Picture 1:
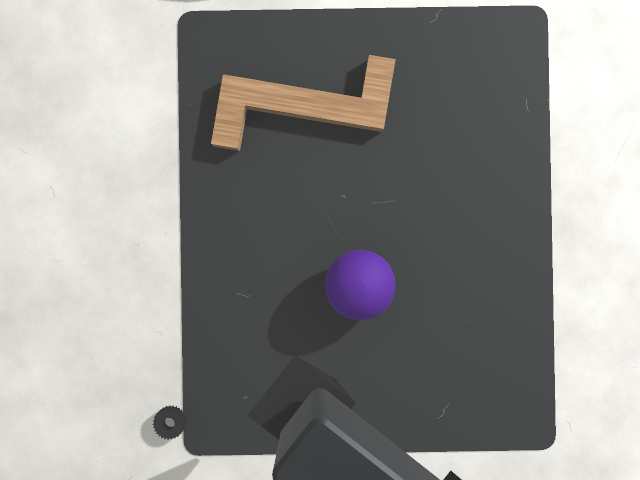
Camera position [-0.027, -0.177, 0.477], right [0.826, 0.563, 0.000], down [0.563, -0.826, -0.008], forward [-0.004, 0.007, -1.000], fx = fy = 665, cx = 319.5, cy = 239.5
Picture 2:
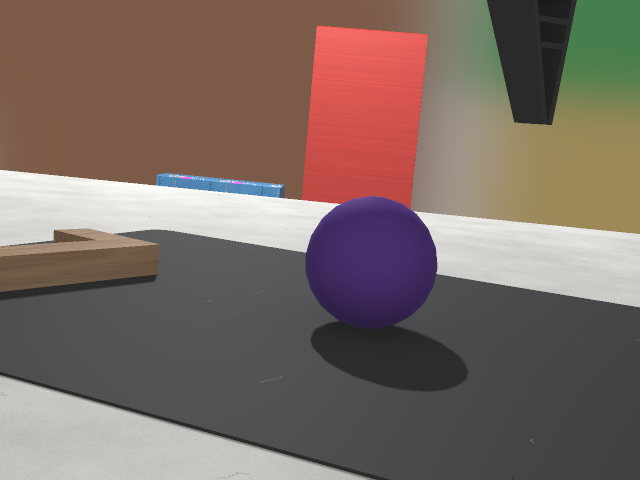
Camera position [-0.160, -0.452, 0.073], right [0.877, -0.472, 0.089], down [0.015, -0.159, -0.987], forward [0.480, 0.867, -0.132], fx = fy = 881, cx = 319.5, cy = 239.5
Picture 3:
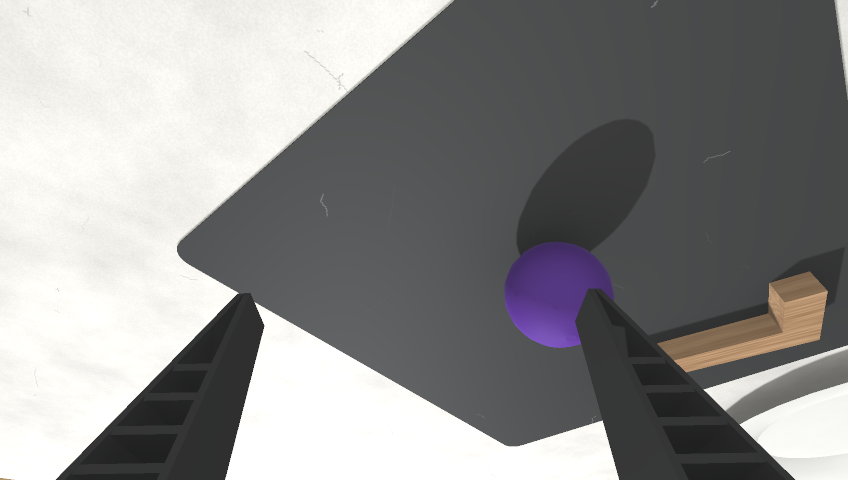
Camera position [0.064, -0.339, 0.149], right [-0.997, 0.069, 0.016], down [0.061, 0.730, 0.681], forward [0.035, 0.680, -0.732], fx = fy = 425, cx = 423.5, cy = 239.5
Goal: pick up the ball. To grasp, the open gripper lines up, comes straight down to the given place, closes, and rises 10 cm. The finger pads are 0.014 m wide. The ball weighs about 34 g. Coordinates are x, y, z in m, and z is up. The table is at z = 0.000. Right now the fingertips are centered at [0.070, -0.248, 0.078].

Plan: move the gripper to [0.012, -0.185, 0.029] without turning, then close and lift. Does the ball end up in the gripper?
Yes
